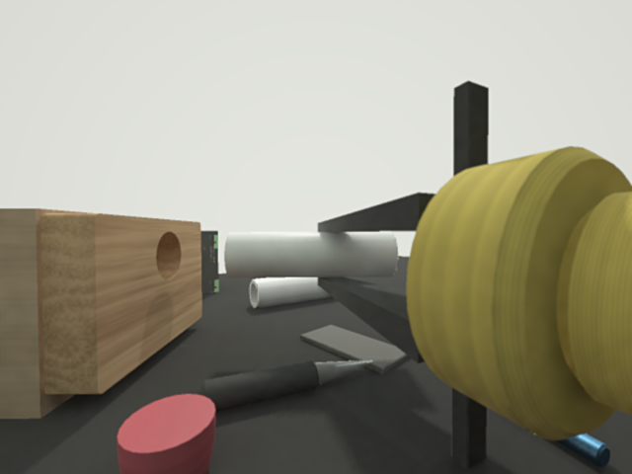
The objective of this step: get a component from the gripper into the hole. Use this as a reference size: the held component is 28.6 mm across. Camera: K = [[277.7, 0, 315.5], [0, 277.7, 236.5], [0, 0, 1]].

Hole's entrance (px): (169,255)
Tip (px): (231,255)
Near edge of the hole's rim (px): (156,255)
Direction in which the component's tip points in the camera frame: [-1.00, 0.01, -0.02]
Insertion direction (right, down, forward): [-1.00, 0.00, -0.01]
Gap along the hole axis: 38.2 mm
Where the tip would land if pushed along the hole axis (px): (169,255)

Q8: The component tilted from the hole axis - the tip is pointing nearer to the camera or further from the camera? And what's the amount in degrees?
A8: Nearer, 0.6 degrees

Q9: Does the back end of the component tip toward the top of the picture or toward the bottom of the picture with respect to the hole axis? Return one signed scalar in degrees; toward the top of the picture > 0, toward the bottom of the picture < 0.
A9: 0.1

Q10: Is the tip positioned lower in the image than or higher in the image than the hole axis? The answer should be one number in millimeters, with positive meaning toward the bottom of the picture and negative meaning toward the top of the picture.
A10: 0.0
